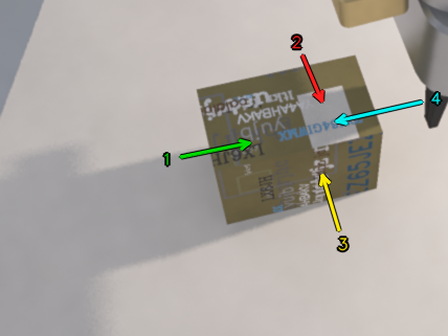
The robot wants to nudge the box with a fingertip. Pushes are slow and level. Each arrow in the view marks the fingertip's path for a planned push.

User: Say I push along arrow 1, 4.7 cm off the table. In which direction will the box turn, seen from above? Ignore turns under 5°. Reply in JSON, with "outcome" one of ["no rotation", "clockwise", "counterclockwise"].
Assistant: {"outcome": "no rotation"}

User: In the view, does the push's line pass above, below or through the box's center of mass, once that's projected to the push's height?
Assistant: Through it

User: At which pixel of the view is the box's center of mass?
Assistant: (290, 141)

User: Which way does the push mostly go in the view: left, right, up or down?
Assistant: right

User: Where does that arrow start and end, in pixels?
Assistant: From (181, 156) to (248, 142)
